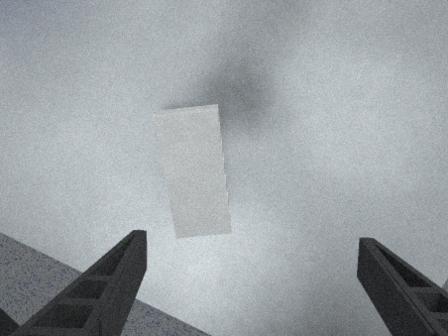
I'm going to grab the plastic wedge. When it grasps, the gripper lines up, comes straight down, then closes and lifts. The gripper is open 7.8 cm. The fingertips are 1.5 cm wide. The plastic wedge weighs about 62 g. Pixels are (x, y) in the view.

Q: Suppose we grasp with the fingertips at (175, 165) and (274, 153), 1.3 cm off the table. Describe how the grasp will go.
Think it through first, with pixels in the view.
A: Way in: a finger hits the plastic wedge at (172, 157).
Answer: A finger hits the plastic wedge on the way in.
